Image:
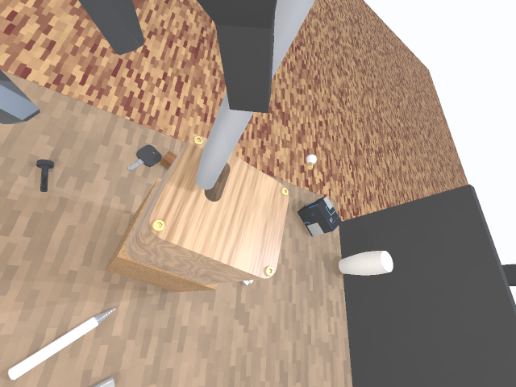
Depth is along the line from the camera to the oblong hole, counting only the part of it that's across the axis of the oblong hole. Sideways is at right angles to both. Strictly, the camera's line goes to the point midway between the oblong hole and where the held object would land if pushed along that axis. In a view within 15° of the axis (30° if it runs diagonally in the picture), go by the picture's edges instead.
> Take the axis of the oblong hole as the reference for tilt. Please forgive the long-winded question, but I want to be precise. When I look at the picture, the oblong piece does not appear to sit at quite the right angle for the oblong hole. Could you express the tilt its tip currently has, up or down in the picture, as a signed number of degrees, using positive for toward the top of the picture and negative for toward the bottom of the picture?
-12°
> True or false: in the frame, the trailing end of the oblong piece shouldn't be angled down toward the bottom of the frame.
False
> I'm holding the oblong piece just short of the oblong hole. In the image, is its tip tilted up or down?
Down
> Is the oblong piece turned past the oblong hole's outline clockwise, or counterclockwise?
counterclockwise
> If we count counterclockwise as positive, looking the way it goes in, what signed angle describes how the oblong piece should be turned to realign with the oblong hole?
-8°
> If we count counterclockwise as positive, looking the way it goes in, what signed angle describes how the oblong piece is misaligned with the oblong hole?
8°
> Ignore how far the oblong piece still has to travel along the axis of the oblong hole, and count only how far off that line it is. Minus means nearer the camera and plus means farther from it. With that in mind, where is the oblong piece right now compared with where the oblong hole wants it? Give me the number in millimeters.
-3 mm
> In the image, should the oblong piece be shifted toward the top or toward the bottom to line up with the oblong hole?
Toward the bottom
